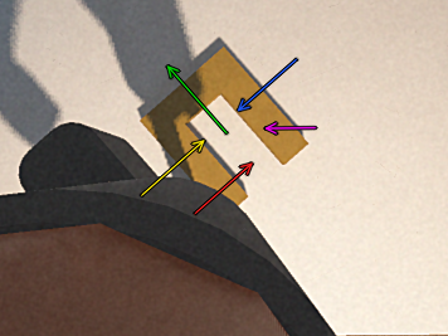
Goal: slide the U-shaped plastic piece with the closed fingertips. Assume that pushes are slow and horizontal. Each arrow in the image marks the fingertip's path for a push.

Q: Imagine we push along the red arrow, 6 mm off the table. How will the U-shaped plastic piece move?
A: It slides, and turns counterclockwise by about 30° (seen from above).
